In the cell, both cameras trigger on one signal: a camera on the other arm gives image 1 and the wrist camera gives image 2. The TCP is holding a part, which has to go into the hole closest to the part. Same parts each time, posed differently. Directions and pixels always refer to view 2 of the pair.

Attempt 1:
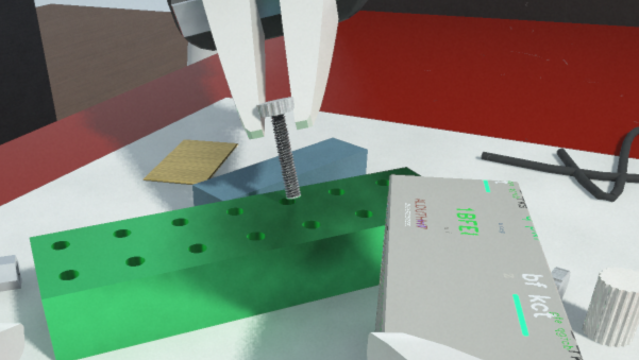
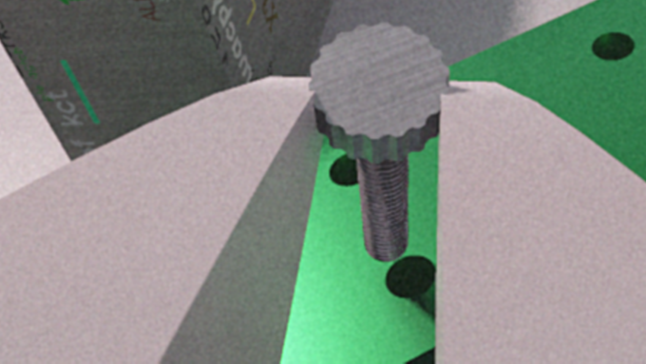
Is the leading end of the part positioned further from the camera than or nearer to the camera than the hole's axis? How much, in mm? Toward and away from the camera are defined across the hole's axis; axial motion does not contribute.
further, 3.8 mm

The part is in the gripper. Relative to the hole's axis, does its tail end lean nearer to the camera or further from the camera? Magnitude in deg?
nearer, 16°

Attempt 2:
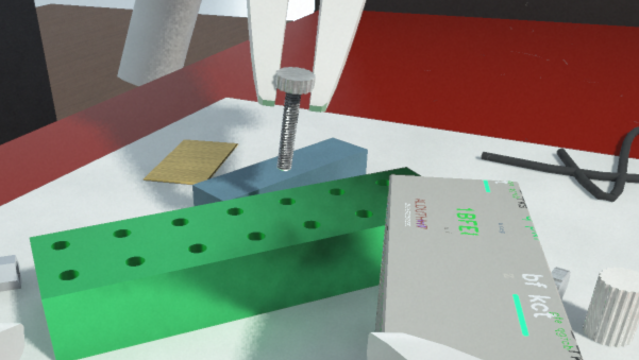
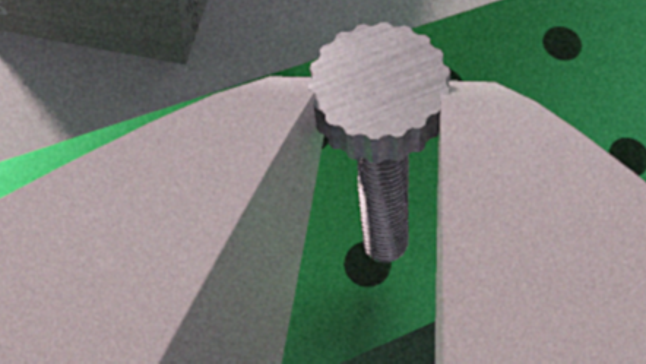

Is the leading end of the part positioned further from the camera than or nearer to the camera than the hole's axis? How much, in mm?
nearer, 1.6 mm

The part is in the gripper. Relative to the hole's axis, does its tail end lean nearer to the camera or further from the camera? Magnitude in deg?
further, 4°

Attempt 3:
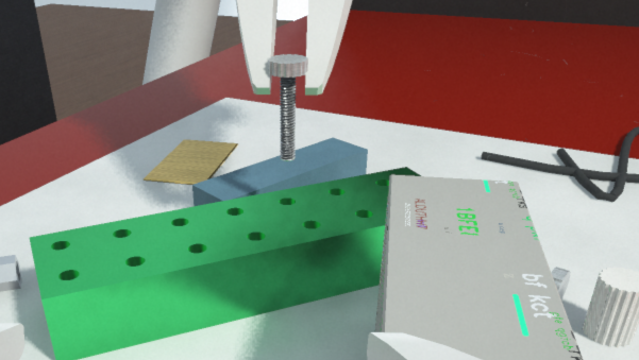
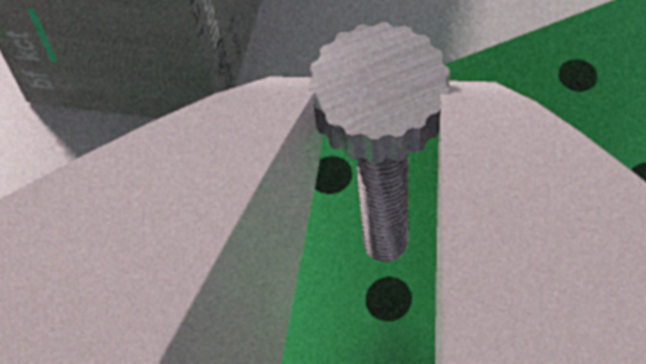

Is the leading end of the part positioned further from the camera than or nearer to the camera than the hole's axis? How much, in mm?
0.0 mm

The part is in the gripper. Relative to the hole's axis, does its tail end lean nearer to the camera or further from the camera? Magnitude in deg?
0°

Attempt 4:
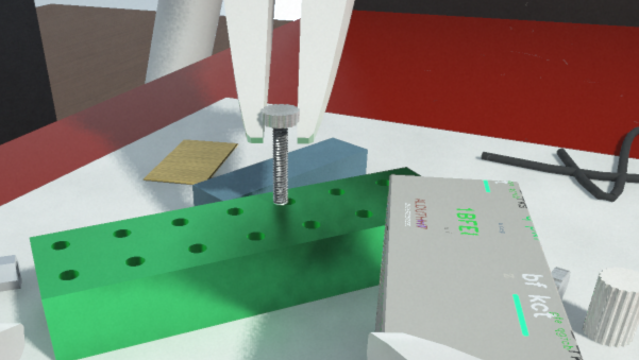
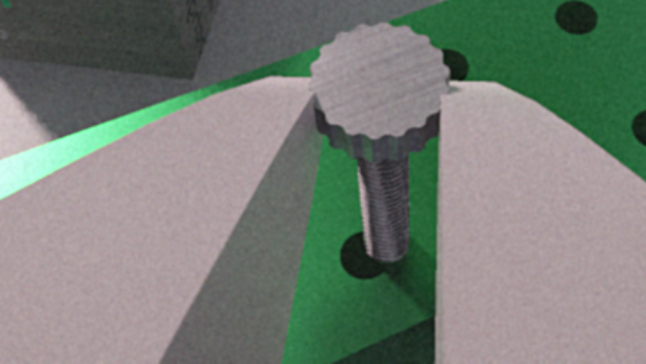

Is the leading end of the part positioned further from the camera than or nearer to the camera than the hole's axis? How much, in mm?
further, 1.3 mm

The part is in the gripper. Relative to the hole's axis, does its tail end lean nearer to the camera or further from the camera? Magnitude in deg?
0°
